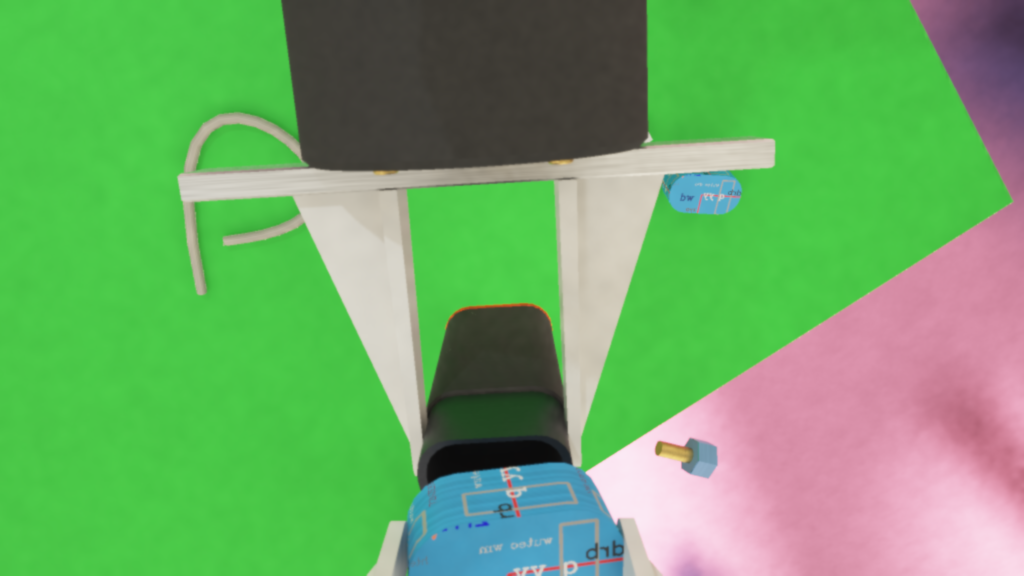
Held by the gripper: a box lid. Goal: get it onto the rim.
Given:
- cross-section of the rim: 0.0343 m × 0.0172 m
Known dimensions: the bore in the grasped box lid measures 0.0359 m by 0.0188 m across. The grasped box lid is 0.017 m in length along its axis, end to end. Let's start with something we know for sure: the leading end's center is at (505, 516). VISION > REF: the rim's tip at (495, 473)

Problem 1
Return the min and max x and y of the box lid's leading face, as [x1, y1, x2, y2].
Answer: [406, 462, 600, 570]

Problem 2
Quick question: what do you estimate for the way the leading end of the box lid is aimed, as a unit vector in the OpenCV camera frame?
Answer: [-0.16, -0.27, 0.95]

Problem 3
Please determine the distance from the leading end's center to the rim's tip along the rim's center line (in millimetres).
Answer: 12.1 mm

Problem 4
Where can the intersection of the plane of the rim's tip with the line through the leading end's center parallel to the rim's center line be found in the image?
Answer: (505, 485)

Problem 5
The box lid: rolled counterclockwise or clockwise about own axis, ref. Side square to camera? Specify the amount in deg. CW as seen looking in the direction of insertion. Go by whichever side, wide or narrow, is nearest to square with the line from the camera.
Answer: clockwise, 10°

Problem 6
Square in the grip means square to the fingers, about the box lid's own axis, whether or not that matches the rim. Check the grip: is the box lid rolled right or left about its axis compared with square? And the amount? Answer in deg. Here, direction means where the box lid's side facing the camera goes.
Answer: left, 1°

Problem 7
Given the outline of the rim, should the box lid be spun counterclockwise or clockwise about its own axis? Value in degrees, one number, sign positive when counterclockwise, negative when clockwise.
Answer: 1

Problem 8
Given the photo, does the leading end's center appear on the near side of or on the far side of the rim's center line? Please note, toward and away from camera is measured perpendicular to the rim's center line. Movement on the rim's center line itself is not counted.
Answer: far side

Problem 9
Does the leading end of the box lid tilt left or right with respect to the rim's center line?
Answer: left

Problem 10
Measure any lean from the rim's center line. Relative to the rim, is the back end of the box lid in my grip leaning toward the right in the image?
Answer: Yes

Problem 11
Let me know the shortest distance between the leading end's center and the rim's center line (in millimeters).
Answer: 3.7 mm
